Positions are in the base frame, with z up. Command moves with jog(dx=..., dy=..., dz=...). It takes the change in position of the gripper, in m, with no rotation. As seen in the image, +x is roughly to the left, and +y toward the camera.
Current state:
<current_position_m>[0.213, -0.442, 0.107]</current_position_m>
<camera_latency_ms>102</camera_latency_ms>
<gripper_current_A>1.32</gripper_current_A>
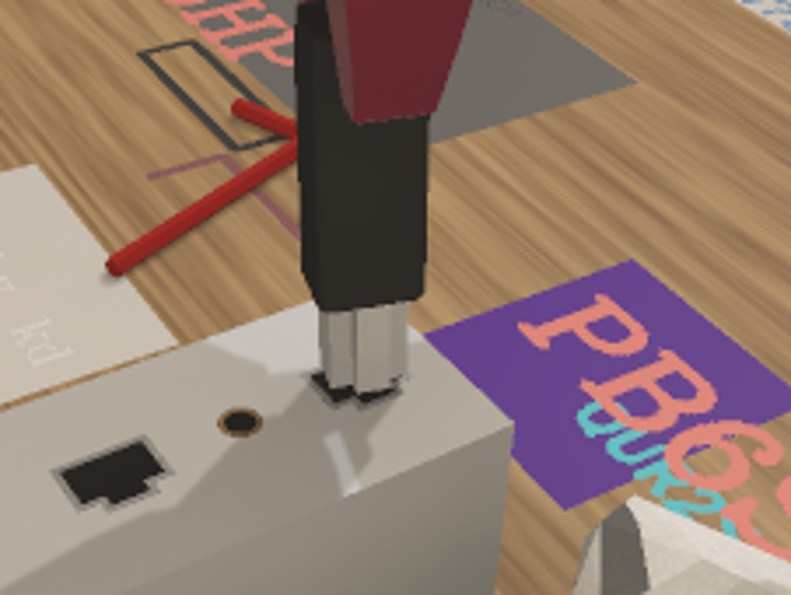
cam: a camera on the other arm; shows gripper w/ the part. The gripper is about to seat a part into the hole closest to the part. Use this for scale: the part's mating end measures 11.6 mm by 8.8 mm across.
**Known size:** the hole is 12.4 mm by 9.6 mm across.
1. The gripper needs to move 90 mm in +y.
jog(dx=0.000, dy=0.090, dz=0.000)
